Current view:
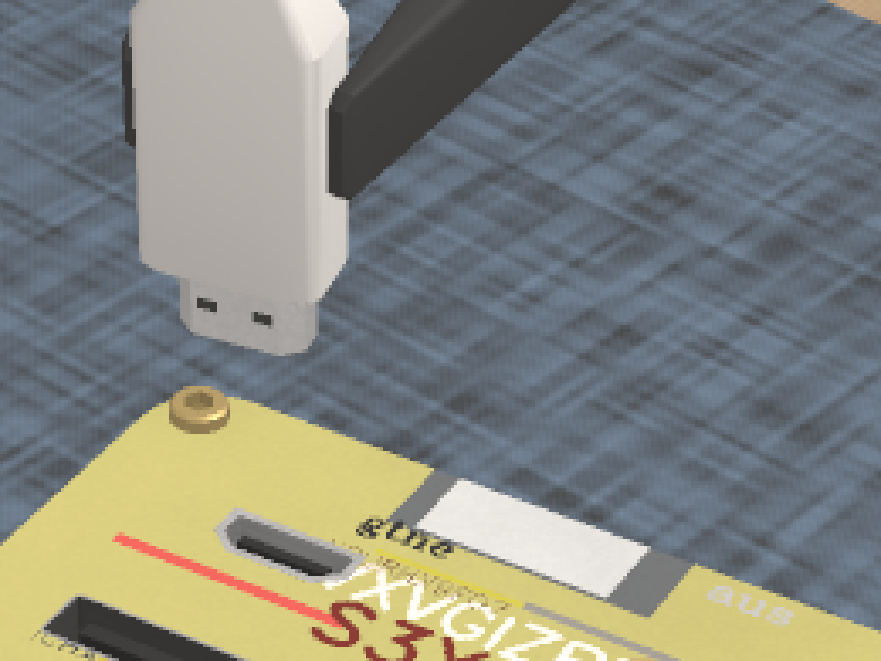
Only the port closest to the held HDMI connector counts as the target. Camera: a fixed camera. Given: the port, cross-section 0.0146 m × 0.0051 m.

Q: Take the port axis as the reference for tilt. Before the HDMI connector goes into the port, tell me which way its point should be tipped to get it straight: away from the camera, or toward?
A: Toward
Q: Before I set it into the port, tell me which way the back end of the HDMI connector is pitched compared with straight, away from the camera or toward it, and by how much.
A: Toward the camera by 3°
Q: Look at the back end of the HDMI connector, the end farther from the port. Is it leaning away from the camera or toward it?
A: Toward it
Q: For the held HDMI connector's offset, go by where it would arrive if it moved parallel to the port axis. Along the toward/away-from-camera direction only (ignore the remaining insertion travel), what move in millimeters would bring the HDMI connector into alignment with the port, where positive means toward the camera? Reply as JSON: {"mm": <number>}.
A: {"mm": -2.5}
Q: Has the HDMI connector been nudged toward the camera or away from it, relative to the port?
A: Toward it
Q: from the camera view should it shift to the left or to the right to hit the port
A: to the right
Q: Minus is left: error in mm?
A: -4.3 mm
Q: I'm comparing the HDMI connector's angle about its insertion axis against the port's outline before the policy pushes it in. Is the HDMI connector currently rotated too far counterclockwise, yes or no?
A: Yes.
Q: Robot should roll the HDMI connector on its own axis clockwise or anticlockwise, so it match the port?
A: clockwise
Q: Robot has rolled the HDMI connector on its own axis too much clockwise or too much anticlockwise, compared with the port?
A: anticlockwise
